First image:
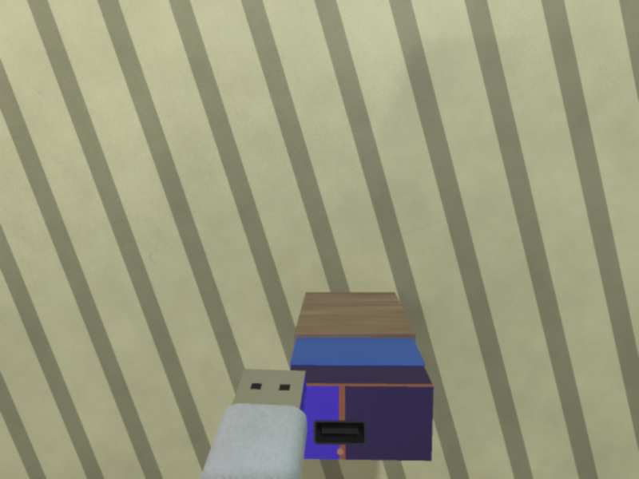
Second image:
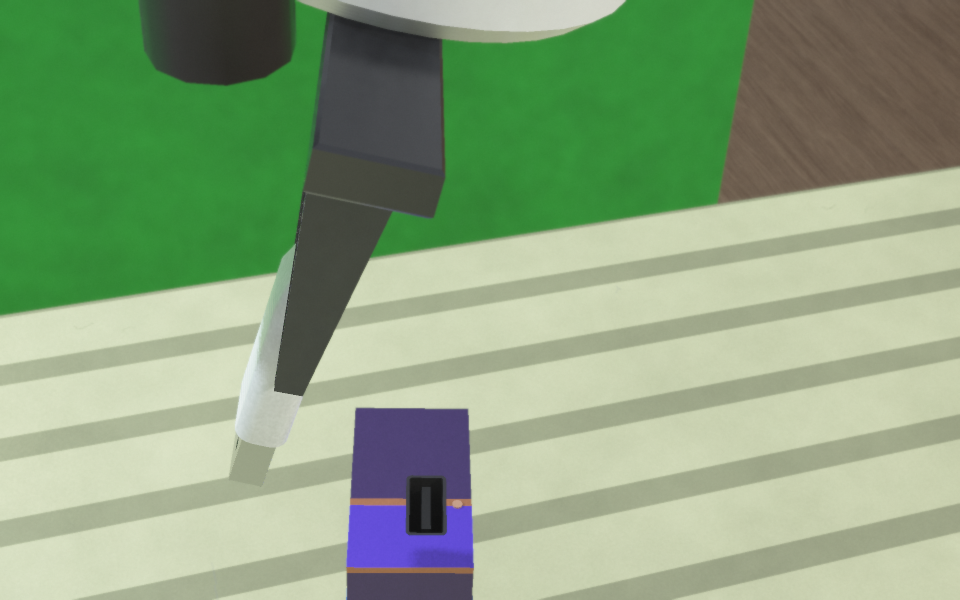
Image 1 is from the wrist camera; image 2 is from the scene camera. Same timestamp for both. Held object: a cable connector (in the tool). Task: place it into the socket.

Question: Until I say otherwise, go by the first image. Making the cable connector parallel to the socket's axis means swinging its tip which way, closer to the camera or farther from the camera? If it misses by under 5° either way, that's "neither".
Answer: Farther
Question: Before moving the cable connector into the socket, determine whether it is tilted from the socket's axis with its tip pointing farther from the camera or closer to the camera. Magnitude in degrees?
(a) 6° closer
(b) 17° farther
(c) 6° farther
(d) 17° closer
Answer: d
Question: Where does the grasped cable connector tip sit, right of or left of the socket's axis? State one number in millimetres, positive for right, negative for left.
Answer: -18.0
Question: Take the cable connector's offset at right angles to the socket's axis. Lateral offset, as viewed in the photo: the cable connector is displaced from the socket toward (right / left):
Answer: Left
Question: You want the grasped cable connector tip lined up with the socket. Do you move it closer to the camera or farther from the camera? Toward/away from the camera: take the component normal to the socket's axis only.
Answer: Farther
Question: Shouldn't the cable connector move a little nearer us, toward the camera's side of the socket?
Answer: No
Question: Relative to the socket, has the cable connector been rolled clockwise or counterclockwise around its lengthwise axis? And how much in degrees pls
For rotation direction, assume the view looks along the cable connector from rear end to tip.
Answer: 0°
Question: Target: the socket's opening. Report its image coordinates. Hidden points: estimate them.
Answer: x=339, y=432
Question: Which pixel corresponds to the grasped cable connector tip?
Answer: x=275, y=379
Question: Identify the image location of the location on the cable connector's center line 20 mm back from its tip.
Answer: x=256, y=458
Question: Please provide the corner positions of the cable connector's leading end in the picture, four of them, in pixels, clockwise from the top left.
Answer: x=244, y=368, x=305, y=370, x=306, y=390, x=247, y=387
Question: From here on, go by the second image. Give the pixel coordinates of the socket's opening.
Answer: x=426, y=504
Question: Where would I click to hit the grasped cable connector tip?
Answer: x=249, y=454
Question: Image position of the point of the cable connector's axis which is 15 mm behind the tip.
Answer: x=268, y=396
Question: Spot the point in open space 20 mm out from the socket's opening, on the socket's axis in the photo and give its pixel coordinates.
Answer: x=428, y=432
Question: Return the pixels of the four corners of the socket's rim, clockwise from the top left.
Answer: x=409, y=477, x=442, y=478, x=443, y=533, x=409, y=532
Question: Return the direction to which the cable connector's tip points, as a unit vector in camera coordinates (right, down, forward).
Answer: [-0.32, 0.72, 0.62]
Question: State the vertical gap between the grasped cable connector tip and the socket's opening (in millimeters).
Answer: 28.2 mm
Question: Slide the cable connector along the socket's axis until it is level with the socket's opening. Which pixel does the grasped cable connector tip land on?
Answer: x=258, y=560
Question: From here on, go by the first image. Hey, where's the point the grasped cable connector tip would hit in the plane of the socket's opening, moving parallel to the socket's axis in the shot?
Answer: x=290, y=333
